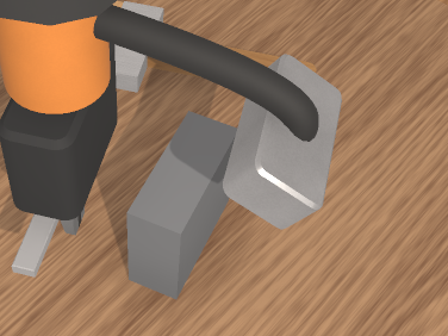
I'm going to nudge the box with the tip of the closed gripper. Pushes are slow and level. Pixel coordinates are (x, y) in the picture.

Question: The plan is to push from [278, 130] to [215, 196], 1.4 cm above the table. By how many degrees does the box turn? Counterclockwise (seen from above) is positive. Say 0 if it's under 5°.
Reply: 0
